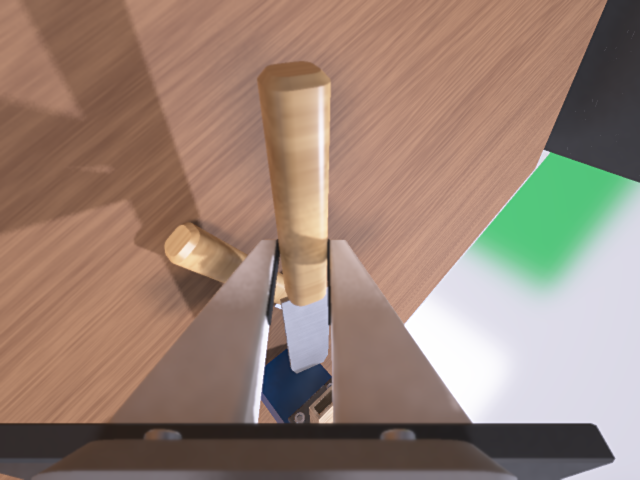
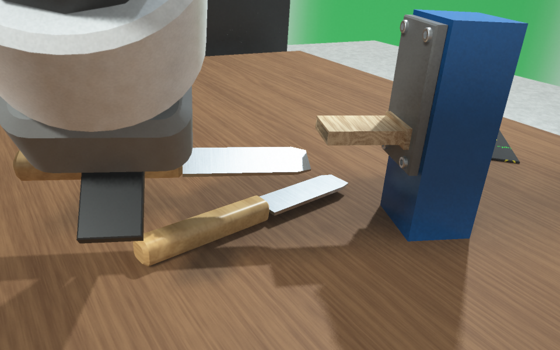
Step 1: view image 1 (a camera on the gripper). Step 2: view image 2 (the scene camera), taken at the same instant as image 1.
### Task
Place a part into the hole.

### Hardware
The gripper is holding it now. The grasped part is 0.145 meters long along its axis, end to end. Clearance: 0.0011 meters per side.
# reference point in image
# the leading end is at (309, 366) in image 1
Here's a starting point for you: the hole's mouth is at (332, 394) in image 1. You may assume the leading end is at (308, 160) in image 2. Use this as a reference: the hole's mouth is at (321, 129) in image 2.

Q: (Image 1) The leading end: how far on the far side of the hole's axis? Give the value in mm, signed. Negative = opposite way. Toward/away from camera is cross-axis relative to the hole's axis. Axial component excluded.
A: 12.2
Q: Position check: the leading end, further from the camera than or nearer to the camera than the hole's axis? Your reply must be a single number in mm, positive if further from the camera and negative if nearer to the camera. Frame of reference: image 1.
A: 12.2
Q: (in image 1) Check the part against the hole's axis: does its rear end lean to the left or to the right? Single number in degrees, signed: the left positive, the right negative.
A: 0
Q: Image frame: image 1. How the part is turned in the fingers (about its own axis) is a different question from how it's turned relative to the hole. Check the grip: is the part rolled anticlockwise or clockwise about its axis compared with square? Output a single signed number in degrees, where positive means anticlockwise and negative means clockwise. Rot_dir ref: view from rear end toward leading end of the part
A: 24
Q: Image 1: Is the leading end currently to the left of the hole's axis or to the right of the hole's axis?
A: Left
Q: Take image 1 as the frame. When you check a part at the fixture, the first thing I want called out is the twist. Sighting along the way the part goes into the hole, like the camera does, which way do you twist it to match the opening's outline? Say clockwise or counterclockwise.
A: counterclockwise
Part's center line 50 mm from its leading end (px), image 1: (307, 315)
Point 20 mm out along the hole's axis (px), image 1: (333, 379)
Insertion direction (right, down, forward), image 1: [0.00, 0.72, 0.69]
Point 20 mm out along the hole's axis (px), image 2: (284, 130)
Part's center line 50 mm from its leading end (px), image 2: (215, 161)
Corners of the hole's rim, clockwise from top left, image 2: (317, 119), (327, 133), (327, 141), (316, 126)
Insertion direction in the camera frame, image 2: [0.98, -0.02, 0.18]
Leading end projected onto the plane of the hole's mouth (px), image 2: (319, 160)
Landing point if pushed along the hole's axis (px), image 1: (310, 371)
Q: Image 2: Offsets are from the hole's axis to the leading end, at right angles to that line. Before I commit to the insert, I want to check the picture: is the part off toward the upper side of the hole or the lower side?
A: It's off toward the lower side in the picture.
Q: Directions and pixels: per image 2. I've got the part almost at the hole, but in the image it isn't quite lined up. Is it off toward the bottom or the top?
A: bottom
